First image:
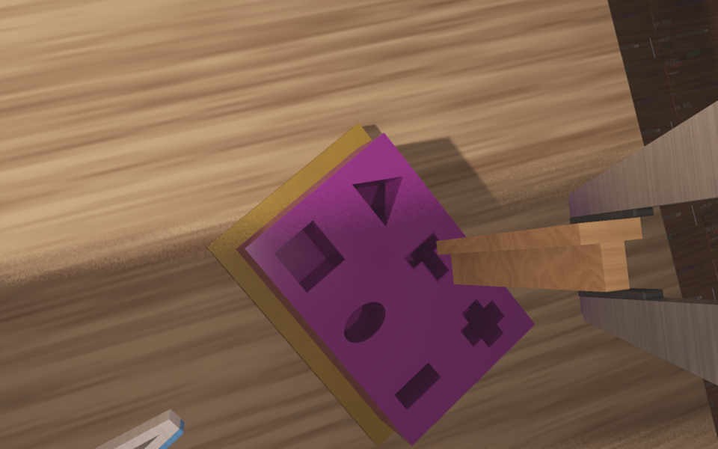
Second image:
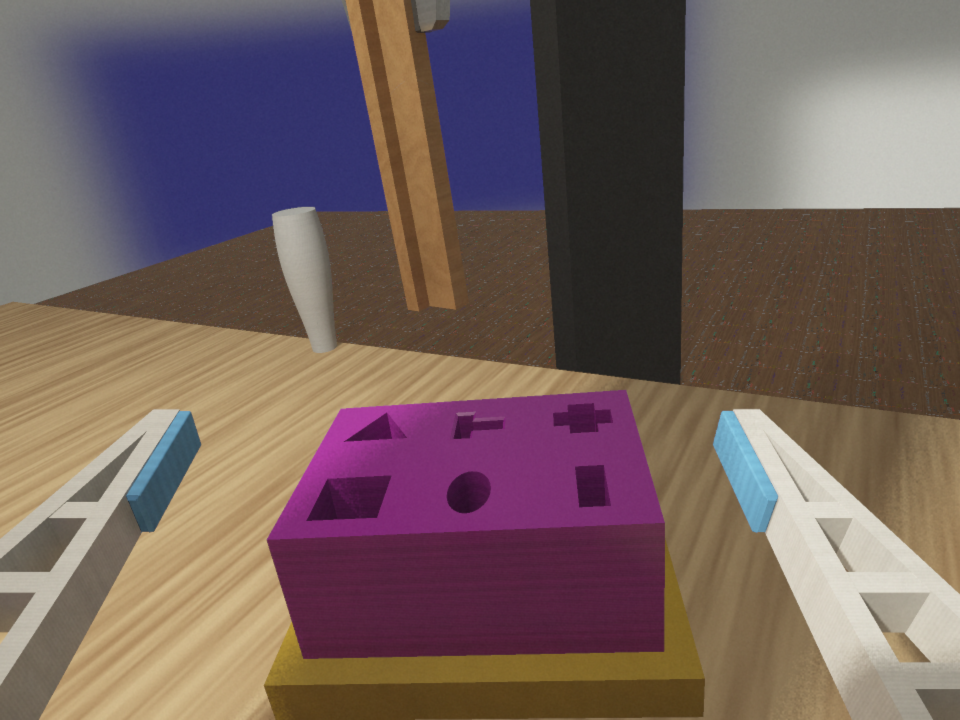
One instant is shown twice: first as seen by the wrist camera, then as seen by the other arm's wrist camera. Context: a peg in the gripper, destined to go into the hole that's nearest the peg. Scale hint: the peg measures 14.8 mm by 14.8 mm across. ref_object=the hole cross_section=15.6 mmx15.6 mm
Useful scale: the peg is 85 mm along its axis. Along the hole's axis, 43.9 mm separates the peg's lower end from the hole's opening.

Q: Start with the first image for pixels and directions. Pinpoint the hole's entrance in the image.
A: [432, 260]
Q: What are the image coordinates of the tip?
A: [459, 261]
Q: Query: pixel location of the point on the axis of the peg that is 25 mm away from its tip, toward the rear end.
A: [491, 259]
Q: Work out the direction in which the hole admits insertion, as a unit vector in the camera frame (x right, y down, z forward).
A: [-0.26, 0.04, 0.97]
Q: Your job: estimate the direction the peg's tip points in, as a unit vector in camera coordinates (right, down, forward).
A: [-0.24, 0.07, 0.97]
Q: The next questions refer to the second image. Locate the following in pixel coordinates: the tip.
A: [443, 303]
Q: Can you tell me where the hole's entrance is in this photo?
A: [479, 424]
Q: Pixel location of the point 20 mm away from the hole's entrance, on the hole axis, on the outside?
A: [471, 368]
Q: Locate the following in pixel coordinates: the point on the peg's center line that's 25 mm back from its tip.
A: [428, 218]
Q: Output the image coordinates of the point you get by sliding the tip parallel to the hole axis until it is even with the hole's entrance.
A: [462, 433]
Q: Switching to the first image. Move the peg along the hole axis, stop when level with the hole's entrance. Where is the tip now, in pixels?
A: [414, 259]
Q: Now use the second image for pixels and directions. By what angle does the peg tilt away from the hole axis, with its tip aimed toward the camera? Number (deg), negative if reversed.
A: 0.3
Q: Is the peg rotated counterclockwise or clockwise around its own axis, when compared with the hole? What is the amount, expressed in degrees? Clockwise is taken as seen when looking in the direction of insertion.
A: Clockwise, 34.7°
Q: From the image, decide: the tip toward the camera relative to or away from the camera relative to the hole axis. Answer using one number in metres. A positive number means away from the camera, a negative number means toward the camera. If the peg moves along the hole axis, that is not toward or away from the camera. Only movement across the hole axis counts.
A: -0.0046
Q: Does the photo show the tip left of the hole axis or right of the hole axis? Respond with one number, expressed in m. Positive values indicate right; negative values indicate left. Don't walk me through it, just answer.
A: -0.0058
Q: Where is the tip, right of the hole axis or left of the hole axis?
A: Left
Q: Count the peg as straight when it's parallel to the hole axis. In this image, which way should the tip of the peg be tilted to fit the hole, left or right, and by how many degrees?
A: Left, 1.8 degrees
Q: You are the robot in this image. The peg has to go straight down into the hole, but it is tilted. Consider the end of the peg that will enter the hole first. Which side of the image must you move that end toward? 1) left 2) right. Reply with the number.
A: 1
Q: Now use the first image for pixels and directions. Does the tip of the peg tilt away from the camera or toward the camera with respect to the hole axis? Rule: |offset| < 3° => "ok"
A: ok
